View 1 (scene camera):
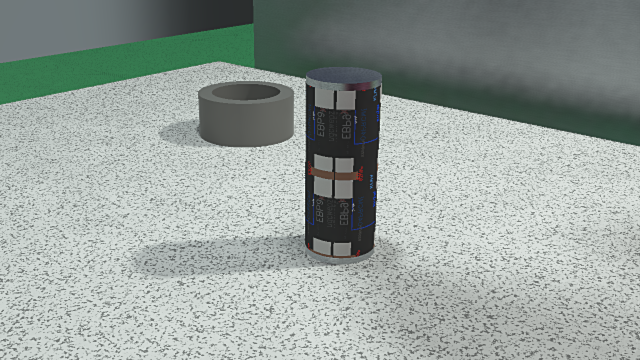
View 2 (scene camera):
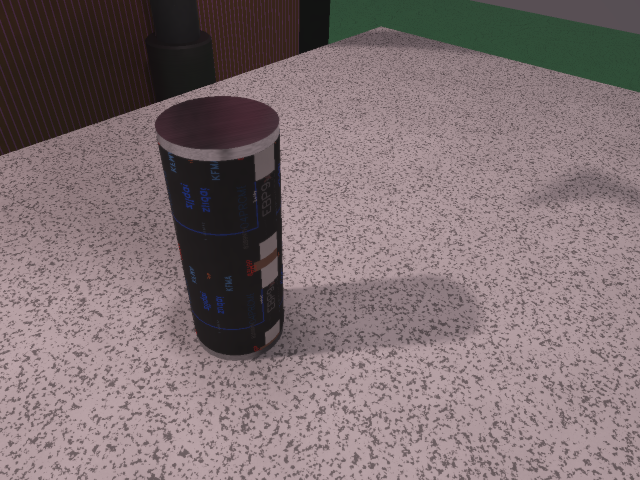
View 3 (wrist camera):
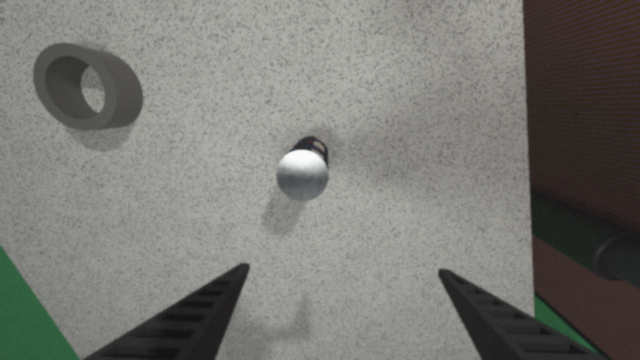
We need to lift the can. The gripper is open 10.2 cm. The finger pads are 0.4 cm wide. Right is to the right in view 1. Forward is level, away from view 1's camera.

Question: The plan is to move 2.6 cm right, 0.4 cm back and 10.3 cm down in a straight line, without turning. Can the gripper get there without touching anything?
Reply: Yes.
